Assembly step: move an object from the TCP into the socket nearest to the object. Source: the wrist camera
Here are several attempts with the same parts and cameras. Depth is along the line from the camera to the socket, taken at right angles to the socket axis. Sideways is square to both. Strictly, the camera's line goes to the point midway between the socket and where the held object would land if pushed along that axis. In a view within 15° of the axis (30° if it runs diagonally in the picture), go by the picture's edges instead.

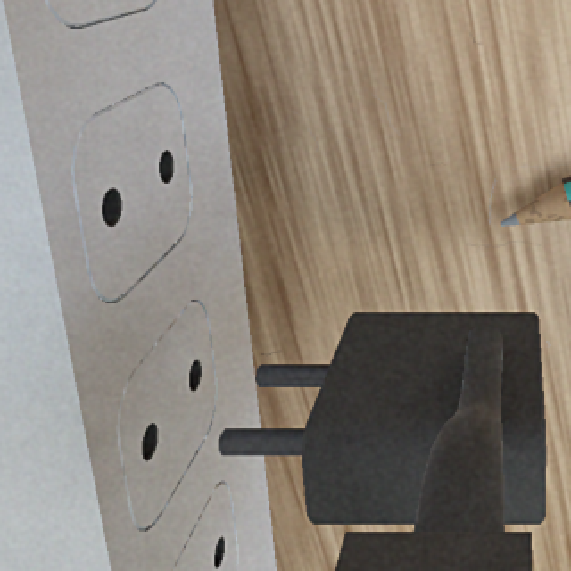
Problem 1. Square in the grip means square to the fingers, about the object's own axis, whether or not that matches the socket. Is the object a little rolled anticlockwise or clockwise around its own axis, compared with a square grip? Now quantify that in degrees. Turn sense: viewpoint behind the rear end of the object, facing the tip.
0°
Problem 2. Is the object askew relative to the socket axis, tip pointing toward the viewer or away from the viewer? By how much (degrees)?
0°

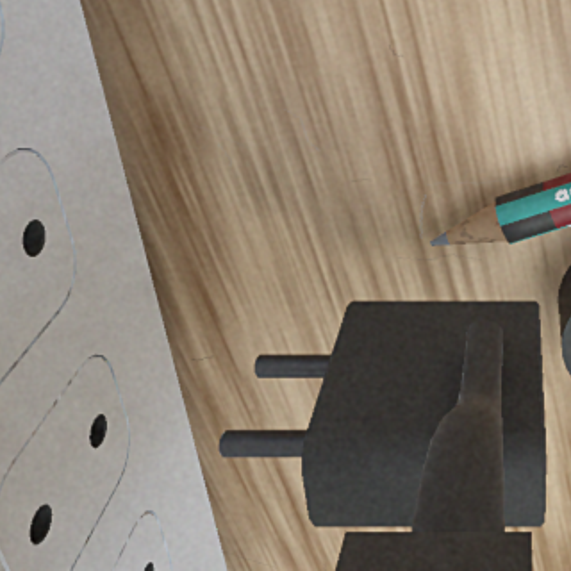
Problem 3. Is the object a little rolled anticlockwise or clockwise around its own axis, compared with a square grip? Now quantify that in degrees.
Anticlockwise, 8°
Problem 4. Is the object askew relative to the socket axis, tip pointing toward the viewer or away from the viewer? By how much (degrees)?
0°

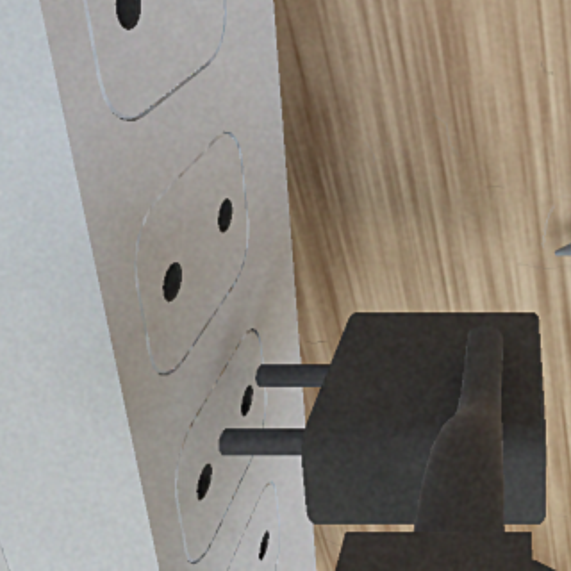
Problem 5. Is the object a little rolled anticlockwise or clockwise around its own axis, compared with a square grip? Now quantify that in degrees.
0°
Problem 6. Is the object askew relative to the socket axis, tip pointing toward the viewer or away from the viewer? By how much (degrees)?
0°

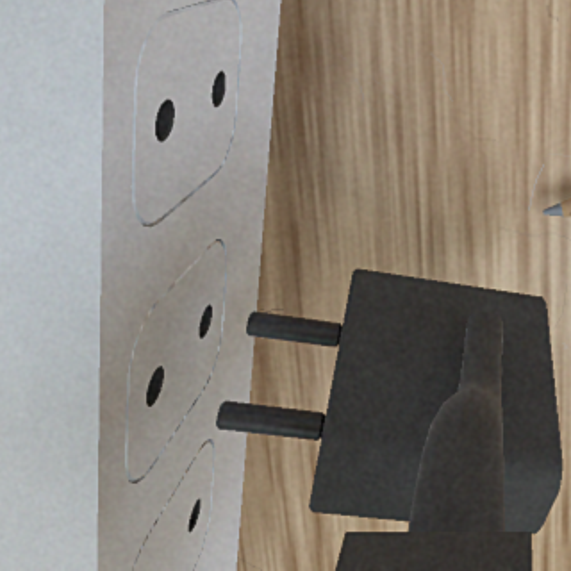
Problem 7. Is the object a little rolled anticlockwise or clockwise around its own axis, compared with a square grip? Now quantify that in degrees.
Anticlockwise, 18°
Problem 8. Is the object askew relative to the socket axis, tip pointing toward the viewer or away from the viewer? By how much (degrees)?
Toward, 8°

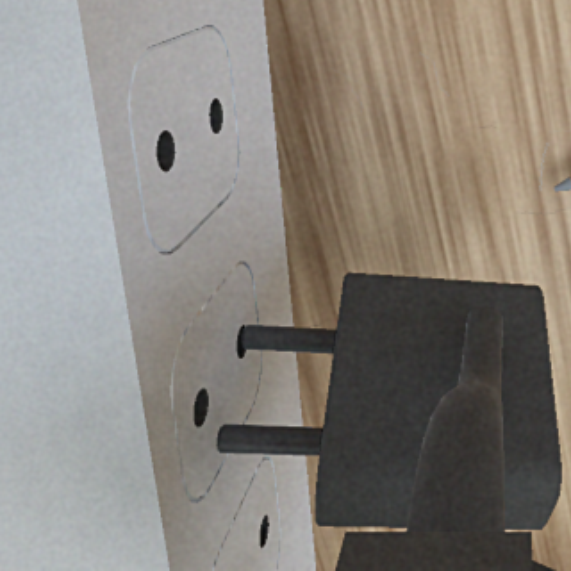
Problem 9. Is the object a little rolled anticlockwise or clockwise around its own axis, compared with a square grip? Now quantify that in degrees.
Anticlockwise, 25°
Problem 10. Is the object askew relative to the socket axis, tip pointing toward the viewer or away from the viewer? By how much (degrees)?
Toward, 10°
